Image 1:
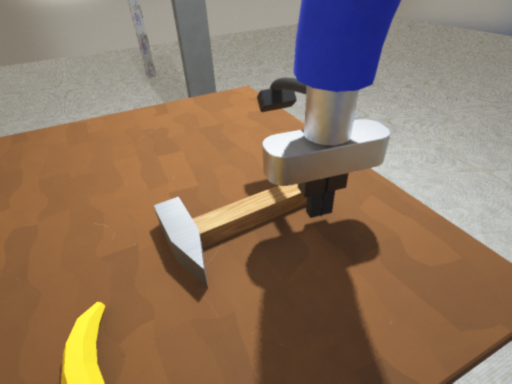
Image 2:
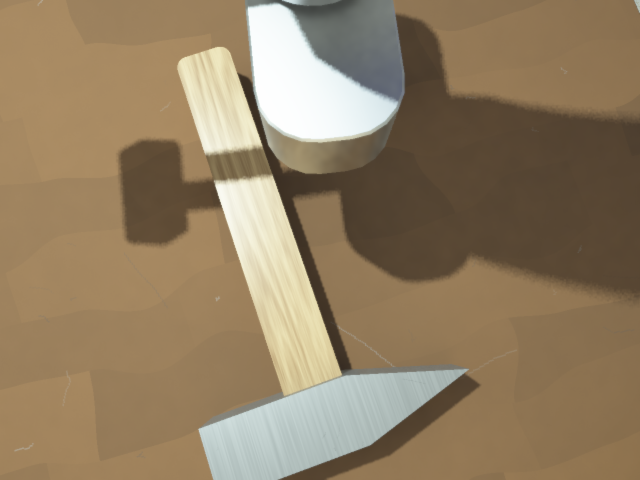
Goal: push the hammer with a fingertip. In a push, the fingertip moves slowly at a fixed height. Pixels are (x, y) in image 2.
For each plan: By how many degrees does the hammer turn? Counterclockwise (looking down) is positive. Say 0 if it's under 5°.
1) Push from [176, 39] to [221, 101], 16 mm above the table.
0
